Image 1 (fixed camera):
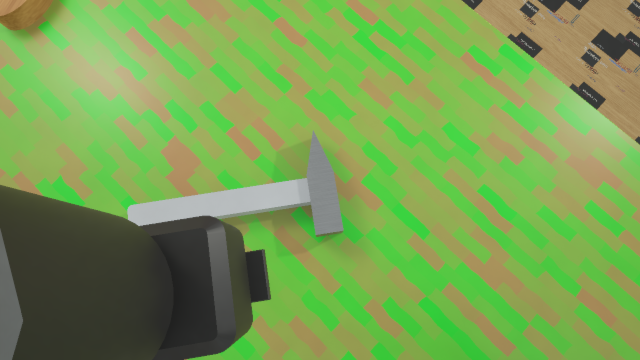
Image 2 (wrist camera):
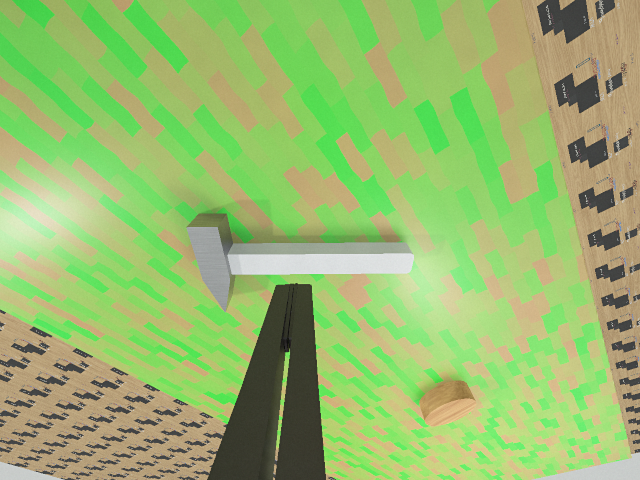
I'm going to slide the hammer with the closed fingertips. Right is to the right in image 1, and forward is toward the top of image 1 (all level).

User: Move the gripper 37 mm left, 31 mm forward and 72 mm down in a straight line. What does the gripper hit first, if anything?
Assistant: Nothing
